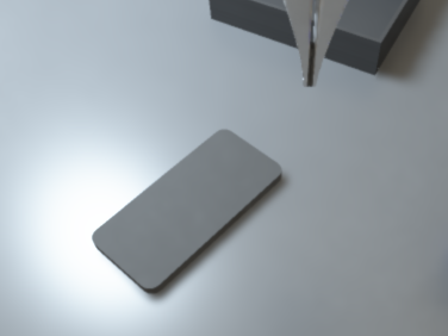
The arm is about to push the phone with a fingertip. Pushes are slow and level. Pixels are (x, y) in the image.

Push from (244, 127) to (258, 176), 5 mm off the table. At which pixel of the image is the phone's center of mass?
(191, 204)

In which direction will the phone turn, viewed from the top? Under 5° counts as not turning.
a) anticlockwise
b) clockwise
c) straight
b
